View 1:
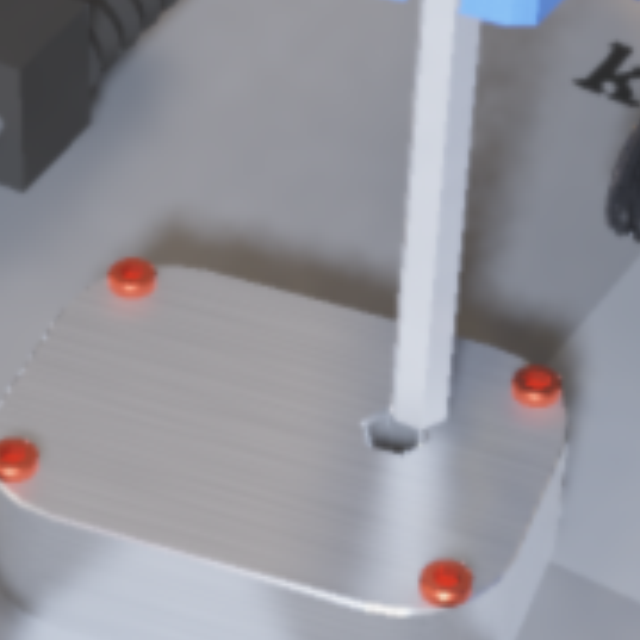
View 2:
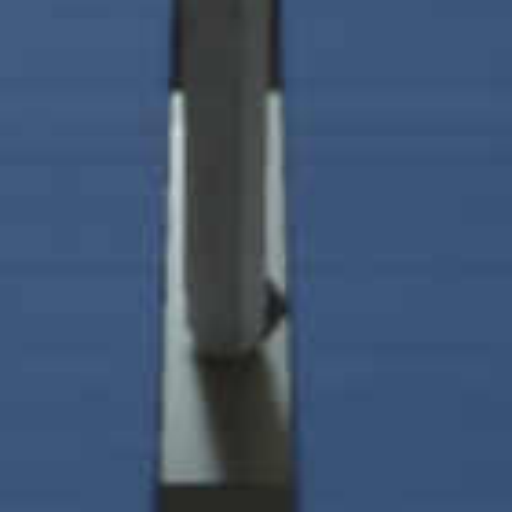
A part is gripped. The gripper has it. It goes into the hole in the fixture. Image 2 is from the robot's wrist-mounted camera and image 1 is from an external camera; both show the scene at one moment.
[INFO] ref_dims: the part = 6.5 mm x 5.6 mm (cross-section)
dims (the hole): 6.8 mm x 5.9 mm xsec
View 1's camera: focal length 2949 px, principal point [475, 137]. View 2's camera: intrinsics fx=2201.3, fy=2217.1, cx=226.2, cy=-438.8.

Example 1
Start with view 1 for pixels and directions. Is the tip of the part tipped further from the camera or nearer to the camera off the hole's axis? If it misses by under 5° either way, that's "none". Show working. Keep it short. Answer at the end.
If it were straight, the part would be seen about 47° from end-on
It's seen about 48° from end-on
Its upper end leans 48 - 47 = 1° further from the camera, so its tip points nearer to the camera
Final answer: none
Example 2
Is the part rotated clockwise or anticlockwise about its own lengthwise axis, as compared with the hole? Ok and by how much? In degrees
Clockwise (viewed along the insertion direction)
6° clockwise
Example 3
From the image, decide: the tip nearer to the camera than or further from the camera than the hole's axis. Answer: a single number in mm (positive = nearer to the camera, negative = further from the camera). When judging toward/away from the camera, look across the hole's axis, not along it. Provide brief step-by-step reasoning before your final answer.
View 1: tip at [418, 412], hole at [395, 430]
View 2: tip at [224, 331], hole at [243, 307]
Let g be the gap along the axis, d the offset away from view 1's camera, and s the offset to the right in view 1
s ≈ 2.3 mm
In view 1 it looks 2.2 mm out along the axis: 0.73 g + 0.69 d = 2.2
In view 2 it looks -1.8 mm out along the axis: 0.7 g - 0.69 d - 0.2 s = -1.8
Solving: g = 0.6 mm, d = 2.6 mm
Final answer: -2.6
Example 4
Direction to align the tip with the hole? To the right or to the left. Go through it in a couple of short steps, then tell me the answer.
Tip at [418, 412], hole at [395, 430]
Gap along the axis ≈ 0.6 mm
Pushed straight in, it lands at [418, 416]
Its miss has a component of 21.3 px to the right
Scale that way ≈ 9.19 px/mm
Offset = 21.3 / 9.19 = 2.3 mm
Final answer: Left
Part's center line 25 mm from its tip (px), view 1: [432, 234]
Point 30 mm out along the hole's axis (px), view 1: [411, 216]
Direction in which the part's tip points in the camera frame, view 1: [-0.07, 0.79, 0.60]
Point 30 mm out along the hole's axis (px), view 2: [245, 7]
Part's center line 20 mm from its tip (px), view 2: [225, 136]
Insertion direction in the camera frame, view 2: [0.00, 0.89, 0.46]
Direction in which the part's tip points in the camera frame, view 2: [0.00, 0.89, 0.46]
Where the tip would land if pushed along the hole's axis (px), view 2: [224, 336]
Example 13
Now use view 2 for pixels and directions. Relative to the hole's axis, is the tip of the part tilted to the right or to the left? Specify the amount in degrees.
0°
